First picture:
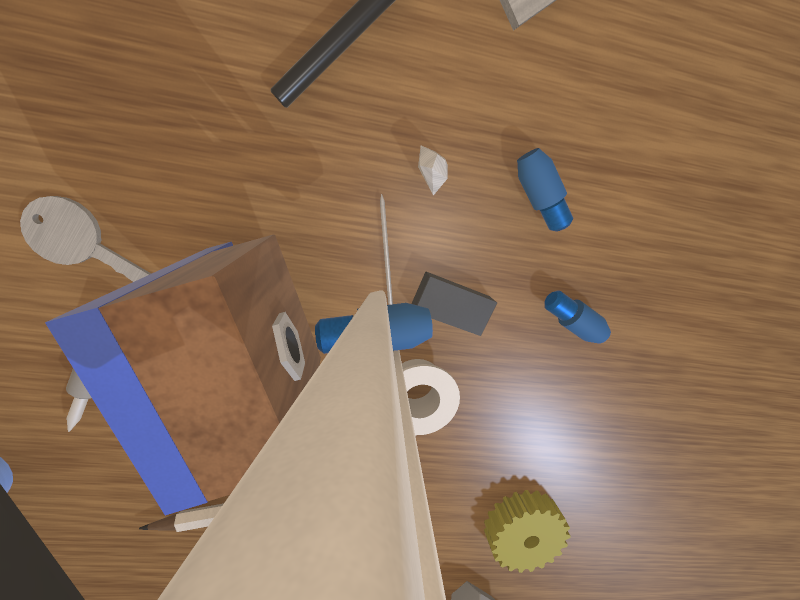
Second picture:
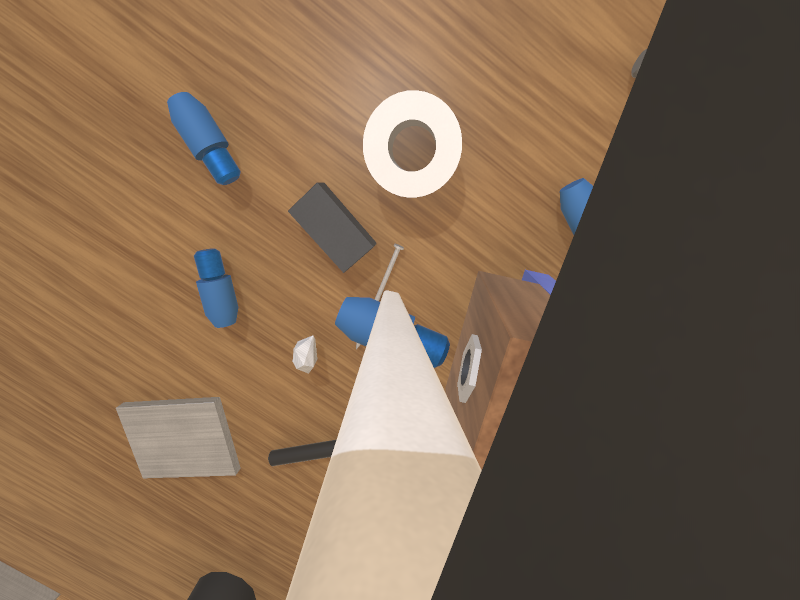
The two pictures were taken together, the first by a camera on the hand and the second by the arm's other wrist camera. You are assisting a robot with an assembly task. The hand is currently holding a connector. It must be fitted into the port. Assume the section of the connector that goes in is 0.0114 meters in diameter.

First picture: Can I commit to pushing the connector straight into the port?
Not yet. Tilt the connector's rear end 9 deg up in the image and 5 deg closer to the camera, pivoting on its leading end. Move the connector 4.0 mm closer to the camera. Then guide it straight in.

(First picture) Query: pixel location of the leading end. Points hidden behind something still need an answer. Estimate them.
(317, 337)

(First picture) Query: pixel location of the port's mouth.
(292, 344)

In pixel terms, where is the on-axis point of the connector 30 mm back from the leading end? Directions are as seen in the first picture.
(407, 325)

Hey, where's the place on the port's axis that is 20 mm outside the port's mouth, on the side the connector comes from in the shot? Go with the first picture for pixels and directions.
(354, 326)

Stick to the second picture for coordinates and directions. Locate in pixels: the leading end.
(444, 354)

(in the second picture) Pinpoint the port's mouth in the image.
(465, 367)

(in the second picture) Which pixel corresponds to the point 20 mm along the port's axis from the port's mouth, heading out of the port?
(405, 353)

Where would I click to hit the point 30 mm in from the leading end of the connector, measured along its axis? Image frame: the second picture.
(361, 319)

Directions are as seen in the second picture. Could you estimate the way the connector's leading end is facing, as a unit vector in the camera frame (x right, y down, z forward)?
[0.92, 0.39, 0.02]

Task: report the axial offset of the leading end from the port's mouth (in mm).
7.1 mm

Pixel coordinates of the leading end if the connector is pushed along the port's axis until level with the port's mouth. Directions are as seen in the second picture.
(465, 358)

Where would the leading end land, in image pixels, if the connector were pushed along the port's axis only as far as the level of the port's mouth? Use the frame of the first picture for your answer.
(295, 343)

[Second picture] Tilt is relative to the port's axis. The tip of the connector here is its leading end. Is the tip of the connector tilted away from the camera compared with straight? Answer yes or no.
yes

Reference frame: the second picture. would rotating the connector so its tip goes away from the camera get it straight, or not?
no
